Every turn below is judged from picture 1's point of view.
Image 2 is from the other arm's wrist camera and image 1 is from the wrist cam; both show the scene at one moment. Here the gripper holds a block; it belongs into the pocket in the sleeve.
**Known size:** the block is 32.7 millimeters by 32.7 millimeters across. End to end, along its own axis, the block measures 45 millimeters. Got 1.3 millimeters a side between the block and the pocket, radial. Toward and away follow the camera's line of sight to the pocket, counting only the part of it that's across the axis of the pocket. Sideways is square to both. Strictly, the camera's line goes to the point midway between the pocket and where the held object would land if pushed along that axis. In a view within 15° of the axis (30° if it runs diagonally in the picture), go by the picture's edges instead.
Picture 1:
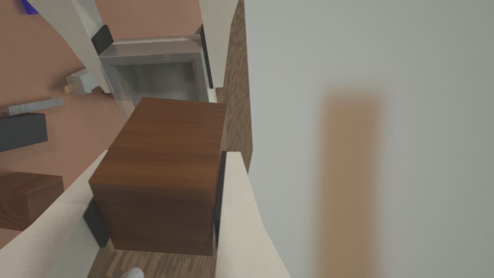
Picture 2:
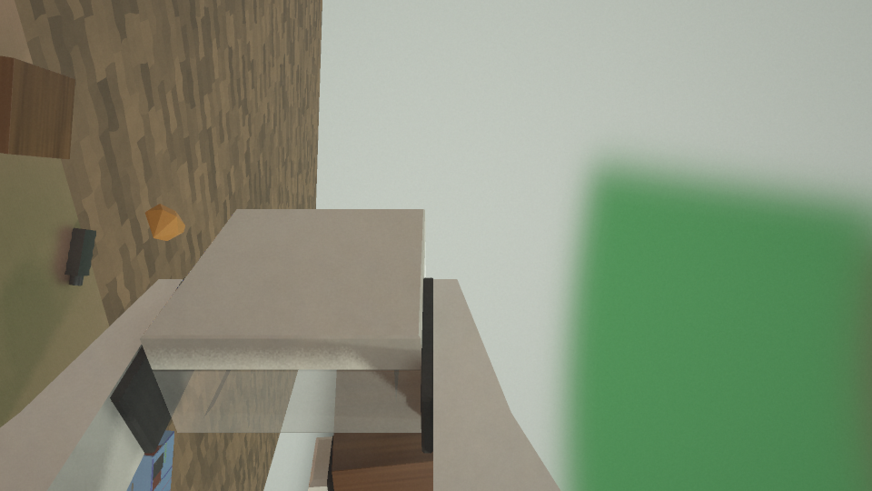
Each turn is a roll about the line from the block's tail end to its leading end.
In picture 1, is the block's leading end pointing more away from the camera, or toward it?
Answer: away

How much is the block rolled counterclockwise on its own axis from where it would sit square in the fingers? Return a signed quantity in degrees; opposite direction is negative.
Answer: -3
